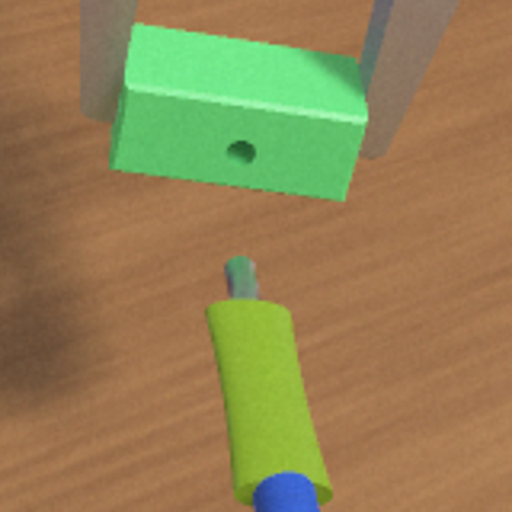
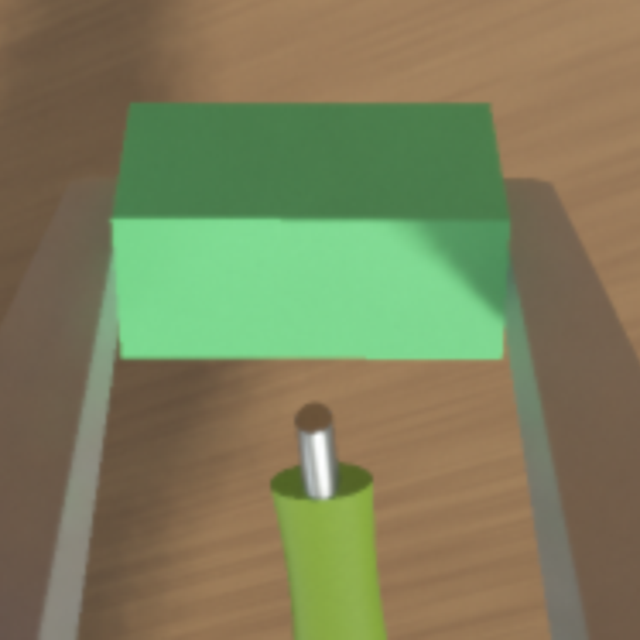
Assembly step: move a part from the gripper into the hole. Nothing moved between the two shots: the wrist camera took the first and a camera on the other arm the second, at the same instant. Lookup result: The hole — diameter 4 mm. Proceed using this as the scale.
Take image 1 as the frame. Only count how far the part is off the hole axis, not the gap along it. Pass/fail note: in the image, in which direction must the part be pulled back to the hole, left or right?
Right
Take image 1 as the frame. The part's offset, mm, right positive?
-1.1 mm
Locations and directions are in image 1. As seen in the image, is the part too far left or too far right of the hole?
Too far left
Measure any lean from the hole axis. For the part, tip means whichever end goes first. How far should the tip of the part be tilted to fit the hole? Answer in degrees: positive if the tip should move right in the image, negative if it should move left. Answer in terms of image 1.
+5°
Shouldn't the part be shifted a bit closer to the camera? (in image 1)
Yes
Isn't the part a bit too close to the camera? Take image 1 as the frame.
No
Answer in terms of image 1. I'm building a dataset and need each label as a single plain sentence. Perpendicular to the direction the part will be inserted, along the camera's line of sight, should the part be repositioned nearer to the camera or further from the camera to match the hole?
It should be repositioned nearer to the camera.
